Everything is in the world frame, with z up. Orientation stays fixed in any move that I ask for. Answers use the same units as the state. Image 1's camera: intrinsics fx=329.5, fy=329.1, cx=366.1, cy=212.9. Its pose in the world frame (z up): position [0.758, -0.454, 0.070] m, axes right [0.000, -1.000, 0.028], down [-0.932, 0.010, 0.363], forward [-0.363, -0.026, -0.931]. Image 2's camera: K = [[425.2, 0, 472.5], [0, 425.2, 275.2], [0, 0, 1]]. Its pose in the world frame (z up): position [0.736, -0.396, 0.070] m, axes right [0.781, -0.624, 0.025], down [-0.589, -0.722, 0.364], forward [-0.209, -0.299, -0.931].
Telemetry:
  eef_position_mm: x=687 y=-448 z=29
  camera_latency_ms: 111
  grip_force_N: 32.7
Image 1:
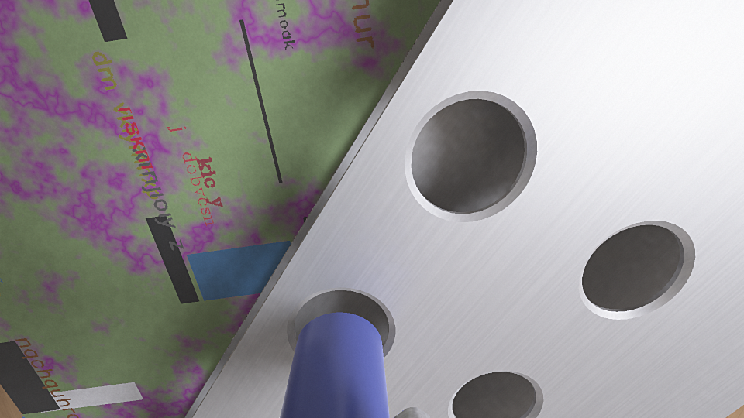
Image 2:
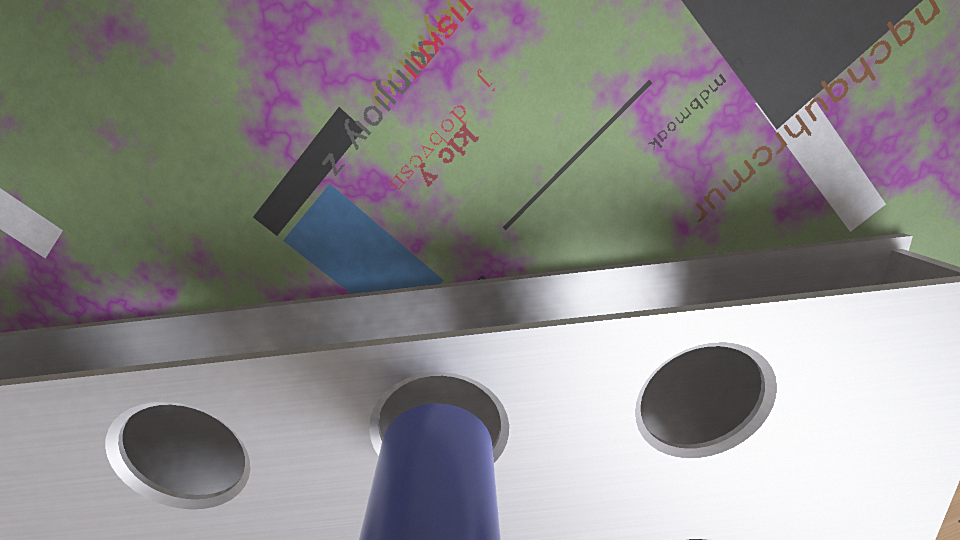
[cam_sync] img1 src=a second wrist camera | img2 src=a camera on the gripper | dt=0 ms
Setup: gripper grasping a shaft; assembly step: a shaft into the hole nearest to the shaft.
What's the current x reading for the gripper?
687
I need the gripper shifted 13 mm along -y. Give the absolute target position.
x=687 y=-461 z=29
